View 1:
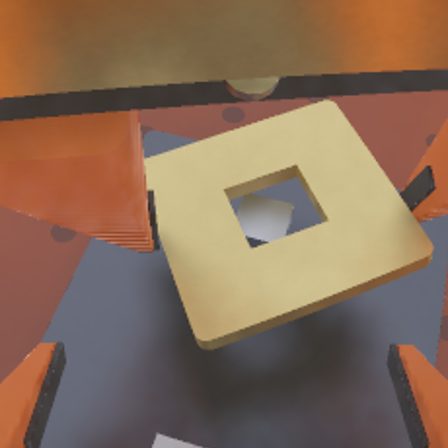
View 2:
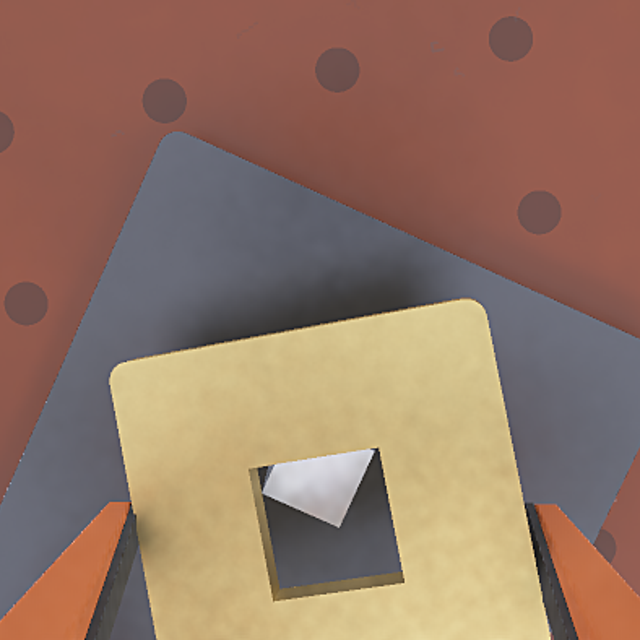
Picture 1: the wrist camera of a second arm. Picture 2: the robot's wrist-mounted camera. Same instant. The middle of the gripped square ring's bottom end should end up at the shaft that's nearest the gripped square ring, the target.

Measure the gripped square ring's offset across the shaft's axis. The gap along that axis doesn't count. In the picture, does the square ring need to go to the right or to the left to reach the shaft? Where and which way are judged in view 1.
It needs to go to the left.

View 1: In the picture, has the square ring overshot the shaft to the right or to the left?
It has overshot to the right.

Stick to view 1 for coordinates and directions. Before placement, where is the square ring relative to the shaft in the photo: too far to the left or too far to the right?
It's too far to the right.

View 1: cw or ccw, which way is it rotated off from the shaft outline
ccw

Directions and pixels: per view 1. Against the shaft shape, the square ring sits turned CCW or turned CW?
CCW

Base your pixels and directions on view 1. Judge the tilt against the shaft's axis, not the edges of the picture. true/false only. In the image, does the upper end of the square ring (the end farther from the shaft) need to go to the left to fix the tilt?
false

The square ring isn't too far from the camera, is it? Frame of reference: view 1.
No, it isn't.

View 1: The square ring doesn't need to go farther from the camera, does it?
Yes, it does.

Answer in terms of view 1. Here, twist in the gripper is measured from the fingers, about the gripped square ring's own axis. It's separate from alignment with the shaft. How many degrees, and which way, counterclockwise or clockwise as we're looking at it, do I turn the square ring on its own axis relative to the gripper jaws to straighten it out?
11 degrees clockwise
